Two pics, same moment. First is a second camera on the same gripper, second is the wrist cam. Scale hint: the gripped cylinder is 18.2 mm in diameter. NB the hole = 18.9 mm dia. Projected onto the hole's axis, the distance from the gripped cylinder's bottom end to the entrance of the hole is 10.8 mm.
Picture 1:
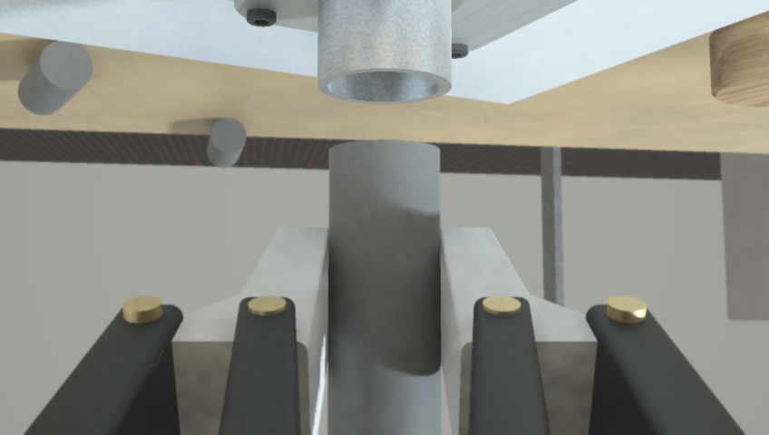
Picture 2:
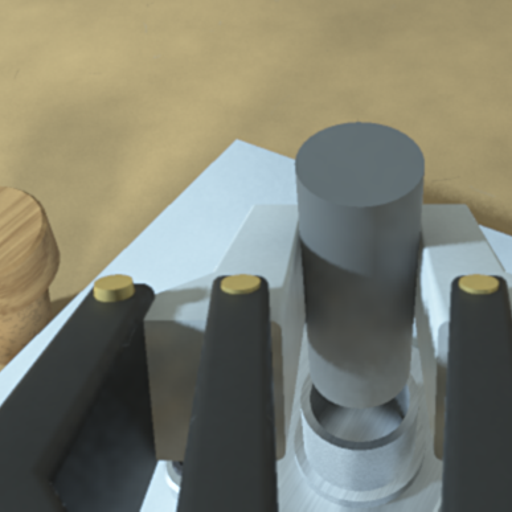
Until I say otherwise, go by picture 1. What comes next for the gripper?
It's lined up and straight, so guide it straight in.

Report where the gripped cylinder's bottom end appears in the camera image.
[384, 150]

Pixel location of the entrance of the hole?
[384, 87]

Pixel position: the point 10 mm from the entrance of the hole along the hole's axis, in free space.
[384, 146]

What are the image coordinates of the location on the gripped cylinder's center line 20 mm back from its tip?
[384, 271]

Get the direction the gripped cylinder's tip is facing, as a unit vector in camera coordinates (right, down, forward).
[0.00, -0.99, 0.11]

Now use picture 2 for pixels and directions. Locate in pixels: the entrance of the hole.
[359, 396]

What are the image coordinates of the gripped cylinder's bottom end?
[359, 364]

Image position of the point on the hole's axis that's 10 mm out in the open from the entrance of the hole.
[359, 365]

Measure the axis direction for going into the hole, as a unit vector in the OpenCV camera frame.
[0.00, 0.73, 0.68]

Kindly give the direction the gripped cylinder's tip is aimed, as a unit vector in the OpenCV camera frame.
[0.00, 0.73, 0.68]

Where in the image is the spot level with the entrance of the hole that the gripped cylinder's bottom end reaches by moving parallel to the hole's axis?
[359, 398]

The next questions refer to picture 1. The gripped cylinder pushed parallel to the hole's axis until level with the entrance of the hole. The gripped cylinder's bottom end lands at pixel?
[384, 87]
